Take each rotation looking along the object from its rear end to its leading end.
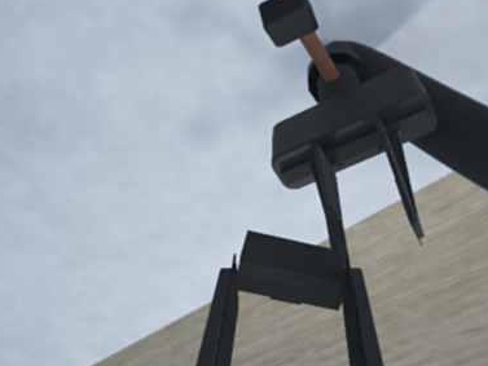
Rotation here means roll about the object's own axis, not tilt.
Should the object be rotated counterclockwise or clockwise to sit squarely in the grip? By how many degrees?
15 deg counterclockwise
